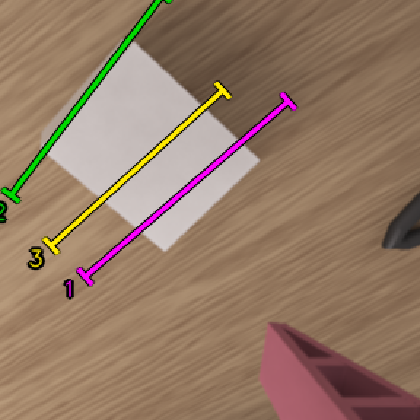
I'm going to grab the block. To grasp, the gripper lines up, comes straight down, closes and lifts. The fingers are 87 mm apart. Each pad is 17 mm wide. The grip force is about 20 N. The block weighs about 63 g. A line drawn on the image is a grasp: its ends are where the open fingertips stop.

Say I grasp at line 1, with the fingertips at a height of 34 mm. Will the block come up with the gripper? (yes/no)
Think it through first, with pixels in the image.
Open fingertips: (85, 276) and (288, 101)
Way in: clear.
Between the pads: nothing. They close 8 mm short of it.
Answer: no
